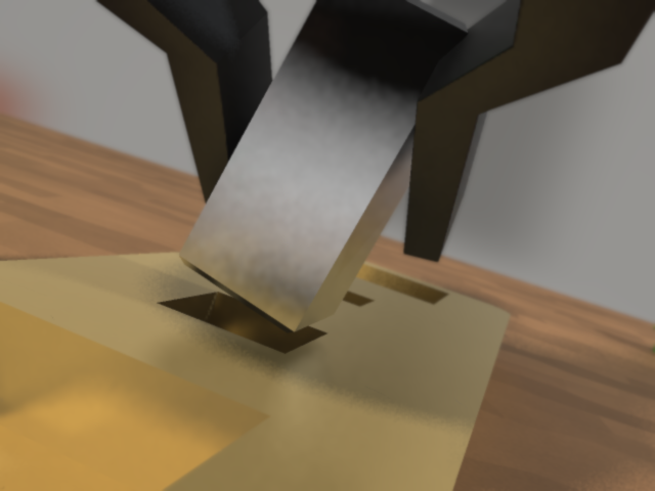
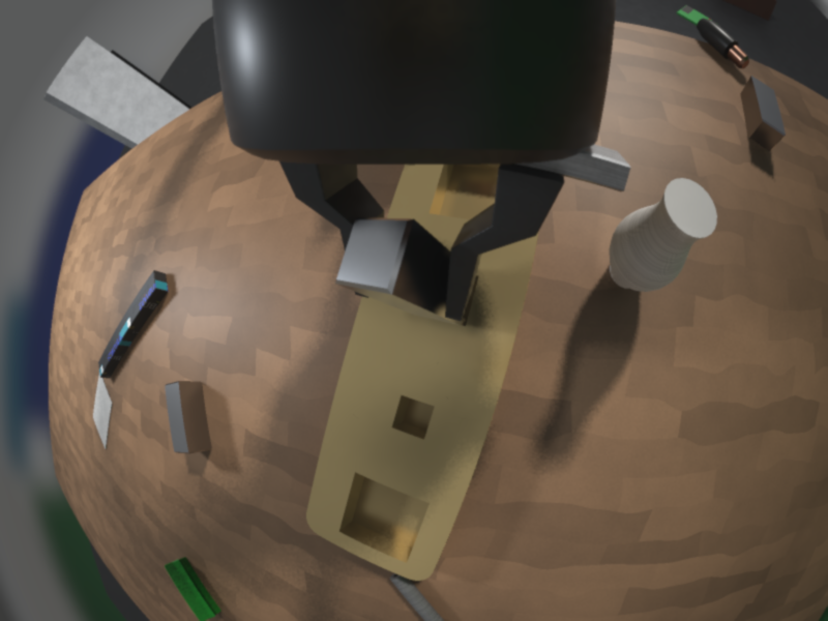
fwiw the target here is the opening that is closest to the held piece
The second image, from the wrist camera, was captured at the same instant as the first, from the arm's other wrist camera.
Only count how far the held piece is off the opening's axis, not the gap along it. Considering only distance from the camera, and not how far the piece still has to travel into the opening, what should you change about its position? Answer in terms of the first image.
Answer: Move it closer to the camera
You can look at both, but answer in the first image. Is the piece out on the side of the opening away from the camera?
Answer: Yes
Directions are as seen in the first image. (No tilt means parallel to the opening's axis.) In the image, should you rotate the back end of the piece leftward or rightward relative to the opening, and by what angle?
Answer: Leftward, 12°
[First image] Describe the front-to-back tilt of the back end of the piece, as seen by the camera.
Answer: Leaning toward the camera
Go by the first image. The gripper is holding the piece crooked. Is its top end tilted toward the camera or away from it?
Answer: toward
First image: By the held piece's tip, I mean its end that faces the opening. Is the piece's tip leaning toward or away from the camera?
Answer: It's leaning away from the camera.
